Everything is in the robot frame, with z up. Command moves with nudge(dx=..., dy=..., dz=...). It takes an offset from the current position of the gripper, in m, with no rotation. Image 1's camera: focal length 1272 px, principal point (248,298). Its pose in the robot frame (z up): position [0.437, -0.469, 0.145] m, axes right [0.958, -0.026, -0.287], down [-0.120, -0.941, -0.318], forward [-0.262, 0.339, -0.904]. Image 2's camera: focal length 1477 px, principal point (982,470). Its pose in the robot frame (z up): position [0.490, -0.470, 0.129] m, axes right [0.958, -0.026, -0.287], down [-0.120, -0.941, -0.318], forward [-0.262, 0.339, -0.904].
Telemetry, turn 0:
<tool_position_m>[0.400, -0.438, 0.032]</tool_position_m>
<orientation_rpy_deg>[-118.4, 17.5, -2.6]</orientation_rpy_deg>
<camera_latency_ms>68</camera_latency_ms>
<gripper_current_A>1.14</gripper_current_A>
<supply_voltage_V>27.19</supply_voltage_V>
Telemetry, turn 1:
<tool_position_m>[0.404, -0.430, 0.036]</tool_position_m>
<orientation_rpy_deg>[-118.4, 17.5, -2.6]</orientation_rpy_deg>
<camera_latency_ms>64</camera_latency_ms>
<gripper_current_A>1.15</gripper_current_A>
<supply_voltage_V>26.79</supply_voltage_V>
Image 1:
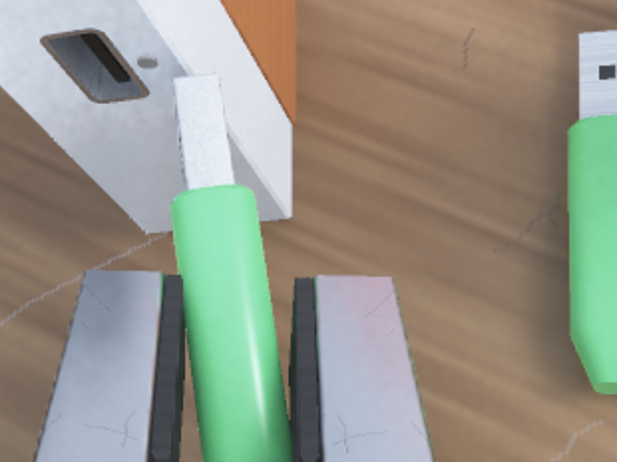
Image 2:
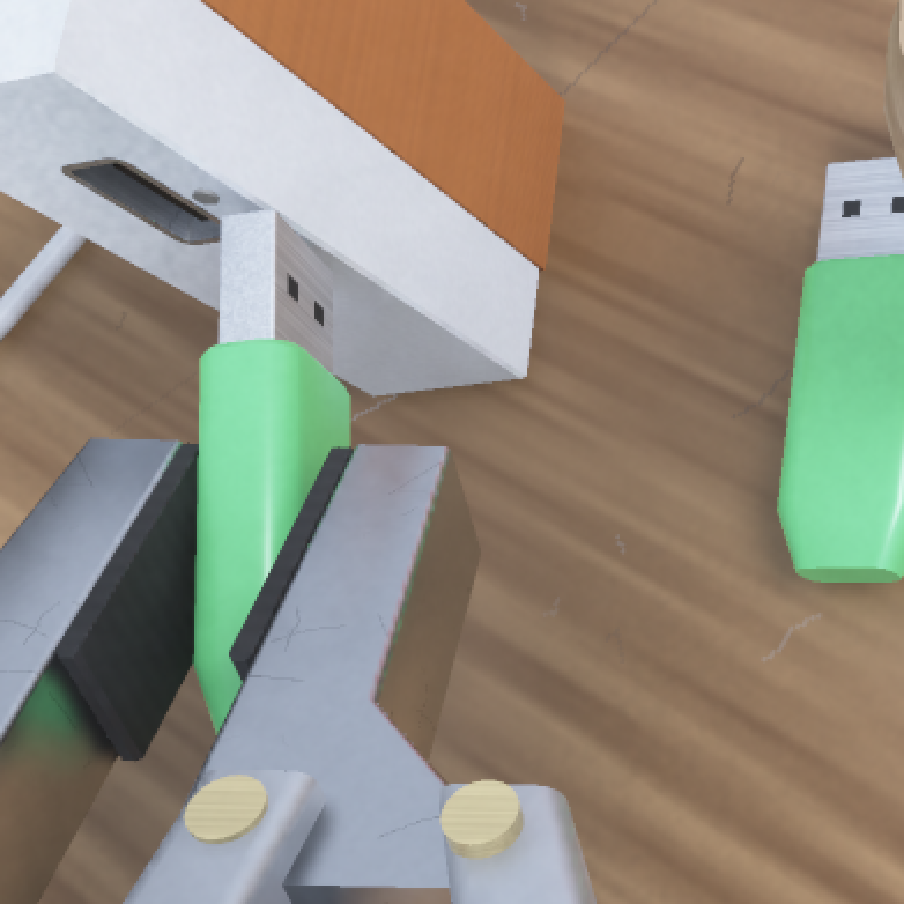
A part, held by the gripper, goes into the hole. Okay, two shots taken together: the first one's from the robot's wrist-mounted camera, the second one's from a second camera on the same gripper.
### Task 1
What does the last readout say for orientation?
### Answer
[-118.4, 17.5, -2.6]
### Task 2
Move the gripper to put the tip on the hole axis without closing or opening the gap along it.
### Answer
nudge(dx=-0.009, dy=0.000, dz=0.005)
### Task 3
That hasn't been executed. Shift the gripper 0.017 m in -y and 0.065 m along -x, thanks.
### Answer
nudge(dx=-0.065, dy=-0.017, dz=0.000)
